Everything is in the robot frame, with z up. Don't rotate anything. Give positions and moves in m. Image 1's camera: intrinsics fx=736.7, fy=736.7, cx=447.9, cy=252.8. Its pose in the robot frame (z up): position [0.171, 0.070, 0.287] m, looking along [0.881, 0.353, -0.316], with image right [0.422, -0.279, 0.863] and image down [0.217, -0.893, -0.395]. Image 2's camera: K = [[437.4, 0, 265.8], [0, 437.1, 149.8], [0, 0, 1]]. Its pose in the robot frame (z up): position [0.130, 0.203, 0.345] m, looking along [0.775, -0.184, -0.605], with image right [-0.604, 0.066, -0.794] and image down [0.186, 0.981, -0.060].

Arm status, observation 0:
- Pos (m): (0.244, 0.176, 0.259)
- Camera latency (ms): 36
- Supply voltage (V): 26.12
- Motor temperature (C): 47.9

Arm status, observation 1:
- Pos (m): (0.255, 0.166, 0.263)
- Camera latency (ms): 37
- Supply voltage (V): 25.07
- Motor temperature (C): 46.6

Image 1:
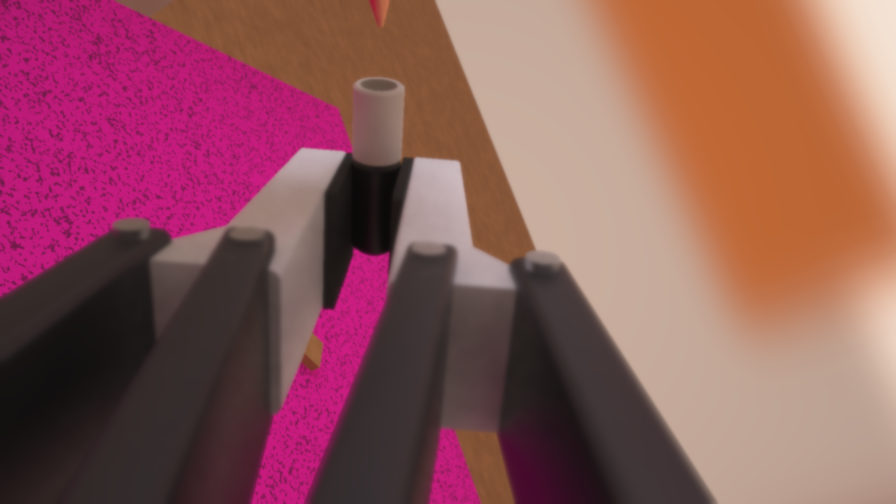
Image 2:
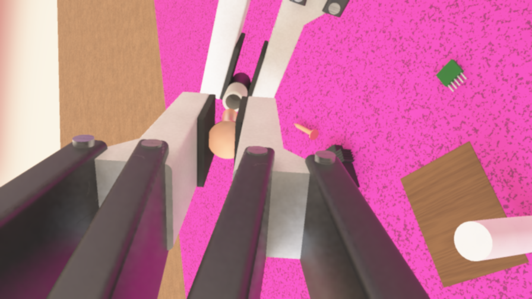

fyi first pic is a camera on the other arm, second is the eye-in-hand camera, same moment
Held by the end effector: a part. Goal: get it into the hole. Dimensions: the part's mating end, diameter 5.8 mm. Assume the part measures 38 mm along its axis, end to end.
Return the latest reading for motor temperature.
46.6 C

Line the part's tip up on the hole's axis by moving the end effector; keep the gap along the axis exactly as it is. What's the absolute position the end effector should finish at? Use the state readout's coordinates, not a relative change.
(0.255, 0.166, 0.263)

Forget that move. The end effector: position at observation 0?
(0.244, 0.176, 0.259)

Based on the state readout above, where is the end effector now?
(0.255, 0.166, 0.263)
